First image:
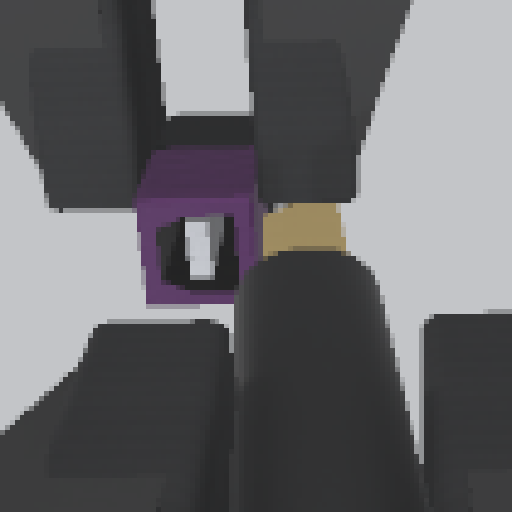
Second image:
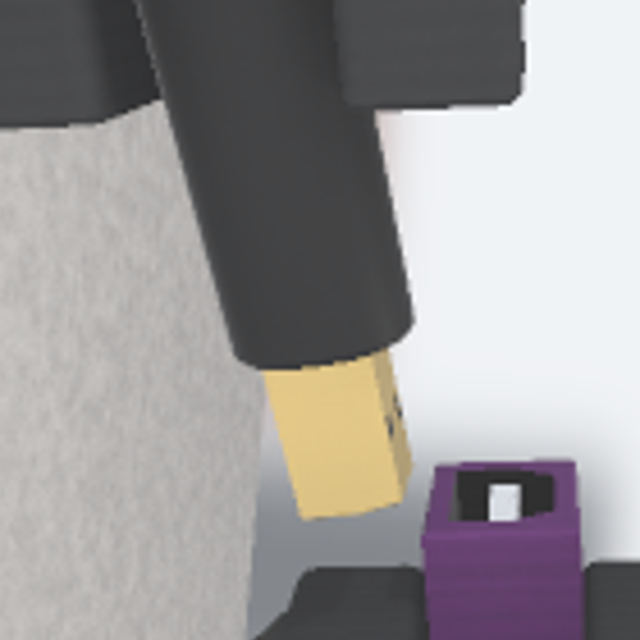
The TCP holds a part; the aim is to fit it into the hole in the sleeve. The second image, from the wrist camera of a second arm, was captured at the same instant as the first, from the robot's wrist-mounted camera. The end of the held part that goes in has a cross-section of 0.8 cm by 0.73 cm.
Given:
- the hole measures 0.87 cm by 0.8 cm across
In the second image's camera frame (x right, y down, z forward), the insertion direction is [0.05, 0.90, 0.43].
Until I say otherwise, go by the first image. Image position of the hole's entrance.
(197, 254)
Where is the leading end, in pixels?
(300, 239)
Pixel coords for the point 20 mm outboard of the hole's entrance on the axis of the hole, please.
(167, 368)
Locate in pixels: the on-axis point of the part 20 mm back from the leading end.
(313, 351)
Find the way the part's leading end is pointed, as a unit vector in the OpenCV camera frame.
[-0.08, -0.42, 0.91]
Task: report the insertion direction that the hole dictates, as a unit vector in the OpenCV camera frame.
[0.02, -0.43, 0.90]
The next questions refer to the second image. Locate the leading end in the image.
(361, 491)
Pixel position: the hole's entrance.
(503, 493)
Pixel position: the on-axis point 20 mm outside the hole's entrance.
(488, 237)
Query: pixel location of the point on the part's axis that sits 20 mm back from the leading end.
(300, 229)
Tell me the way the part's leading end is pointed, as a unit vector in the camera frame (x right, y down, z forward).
[0.15, 0.89, 0.42]
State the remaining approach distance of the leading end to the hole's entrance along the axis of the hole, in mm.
2 mm
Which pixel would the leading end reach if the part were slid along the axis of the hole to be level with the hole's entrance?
(363, 512)
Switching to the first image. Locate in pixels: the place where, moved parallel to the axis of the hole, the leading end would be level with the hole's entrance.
(301, 230)
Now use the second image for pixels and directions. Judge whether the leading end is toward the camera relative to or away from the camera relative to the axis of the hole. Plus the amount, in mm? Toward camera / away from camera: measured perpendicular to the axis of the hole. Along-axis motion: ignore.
toward, 1 mm
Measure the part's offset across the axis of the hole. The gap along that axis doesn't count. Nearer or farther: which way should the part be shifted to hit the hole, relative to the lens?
Farther
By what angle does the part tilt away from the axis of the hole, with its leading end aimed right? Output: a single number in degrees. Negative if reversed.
5.8
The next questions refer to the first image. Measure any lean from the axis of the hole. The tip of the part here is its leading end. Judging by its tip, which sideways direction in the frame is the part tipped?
Left
